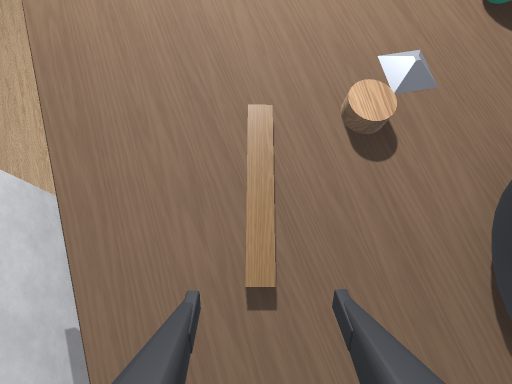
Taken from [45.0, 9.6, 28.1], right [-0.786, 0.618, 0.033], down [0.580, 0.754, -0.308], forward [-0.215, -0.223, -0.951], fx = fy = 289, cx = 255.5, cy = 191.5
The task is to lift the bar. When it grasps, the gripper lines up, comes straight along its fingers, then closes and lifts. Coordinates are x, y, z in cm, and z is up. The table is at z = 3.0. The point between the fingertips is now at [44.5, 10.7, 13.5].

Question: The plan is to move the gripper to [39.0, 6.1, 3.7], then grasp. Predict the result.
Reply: It's held firmly, and lifts cleanly.

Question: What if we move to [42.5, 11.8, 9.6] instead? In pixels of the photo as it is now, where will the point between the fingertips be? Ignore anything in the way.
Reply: [300, 289]

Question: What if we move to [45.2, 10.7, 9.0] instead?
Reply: [253, 302]

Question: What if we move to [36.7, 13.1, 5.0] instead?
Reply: [355, 254]

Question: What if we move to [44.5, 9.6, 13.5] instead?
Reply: [253, 281]

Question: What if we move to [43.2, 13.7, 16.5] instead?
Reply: [354, 348]

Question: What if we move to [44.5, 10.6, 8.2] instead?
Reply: [261, 294]

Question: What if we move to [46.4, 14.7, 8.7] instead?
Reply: [279, 372]
